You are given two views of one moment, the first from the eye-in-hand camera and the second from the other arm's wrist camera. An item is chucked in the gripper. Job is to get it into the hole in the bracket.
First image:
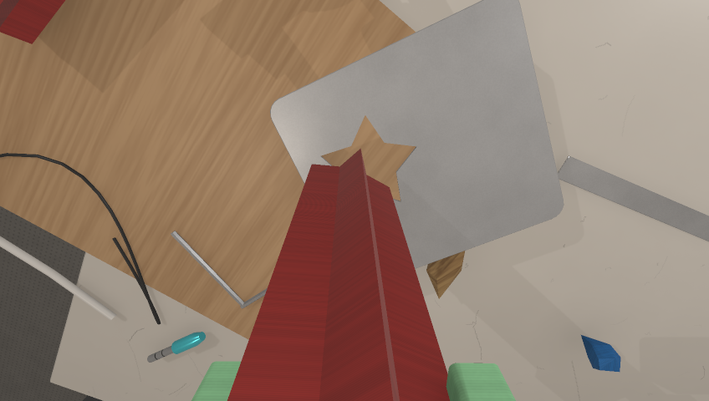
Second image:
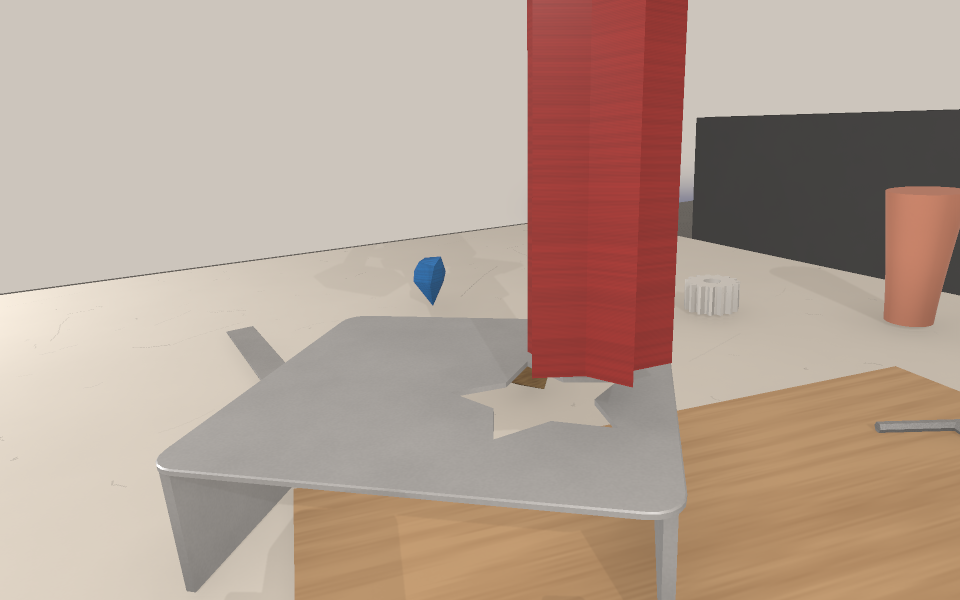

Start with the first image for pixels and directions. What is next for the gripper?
Tilt the item's back end 6° up in the image, pivoting on its leading end. Turn it 24° counterclockwise, as seen from its back end. Move the item 0.012 m right and 0.009 m up in the image. Then slide it straight in.
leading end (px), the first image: [347, 187]
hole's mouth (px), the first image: [369, 166]
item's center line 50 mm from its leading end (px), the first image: [346, 237]
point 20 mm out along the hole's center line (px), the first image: [371, 175]
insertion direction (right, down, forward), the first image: [0.01, -0.33, 0.94]
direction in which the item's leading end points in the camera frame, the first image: [-0.02, -0.43, 0.90]
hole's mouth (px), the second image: [541, 396]
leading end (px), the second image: [592, 363]
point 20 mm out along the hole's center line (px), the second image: [539, 332]
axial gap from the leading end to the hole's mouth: 0.010 m
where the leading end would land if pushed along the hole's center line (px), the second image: [593, 394]
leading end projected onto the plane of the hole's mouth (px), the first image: [347, 182]
